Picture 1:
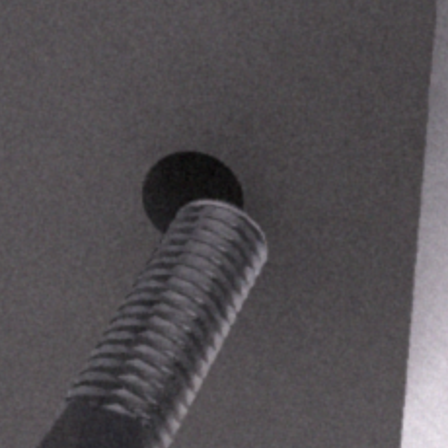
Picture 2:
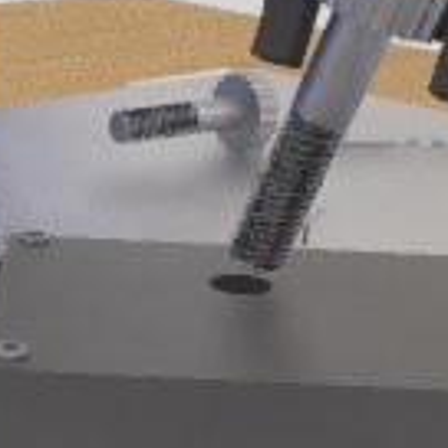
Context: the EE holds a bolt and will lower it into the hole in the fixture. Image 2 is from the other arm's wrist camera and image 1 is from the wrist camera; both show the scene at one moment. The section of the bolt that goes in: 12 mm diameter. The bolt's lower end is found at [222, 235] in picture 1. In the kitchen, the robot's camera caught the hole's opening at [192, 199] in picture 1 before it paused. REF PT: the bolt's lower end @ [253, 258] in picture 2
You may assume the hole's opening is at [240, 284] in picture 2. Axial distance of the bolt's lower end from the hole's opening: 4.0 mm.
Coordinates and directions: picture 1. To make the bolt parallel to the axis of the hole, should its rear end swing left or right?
Right
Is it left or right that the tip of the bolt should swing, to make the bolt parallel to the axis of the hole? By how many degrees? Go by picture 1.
Left, 4°
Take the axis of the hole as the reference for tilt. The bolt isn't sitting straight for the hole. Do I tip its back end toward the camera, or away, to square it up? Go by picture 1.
Toward
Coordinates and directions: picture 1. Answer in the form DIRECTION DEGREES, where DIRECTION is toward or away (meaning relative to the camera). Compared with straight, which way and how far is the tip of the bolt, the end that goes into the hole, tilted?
toward 20
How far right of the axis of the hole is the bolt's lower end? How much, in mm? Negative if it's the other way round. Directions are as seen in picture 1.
5
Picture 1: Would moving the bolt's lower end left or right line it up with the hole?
Left
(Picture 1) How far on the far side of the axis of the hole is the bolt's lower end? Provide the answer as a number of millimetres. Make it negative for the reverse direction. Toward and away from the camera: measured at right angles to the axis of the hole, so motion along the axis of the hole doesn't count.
1
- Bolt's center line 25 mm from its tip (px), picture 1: [131, 394]
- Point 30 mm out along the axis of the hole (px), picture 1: [125, 329]
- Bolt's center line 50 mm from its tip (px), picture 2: [361, 26]
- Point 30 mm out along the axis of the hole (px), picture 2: [253, 131]
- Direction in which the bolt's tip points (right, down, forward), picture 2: [-0.33, 0.74, 0.58]
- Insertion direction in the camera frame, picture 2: [-0.05, 0.90, 0.44]
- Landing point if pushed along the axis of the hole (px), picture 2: [252, 277]
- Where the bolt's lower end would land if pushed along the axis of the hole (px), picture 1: [228, 220]
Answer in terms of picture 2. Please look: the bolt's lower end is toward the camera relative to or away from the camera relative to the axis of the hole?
Away
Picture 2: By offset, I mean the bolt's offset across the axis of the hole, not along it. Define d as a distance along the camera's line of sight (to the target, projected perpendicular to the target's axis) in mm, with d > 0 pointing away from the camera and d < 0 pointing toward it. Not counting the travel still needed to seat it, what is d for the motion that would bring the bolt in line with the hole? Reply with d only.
-5
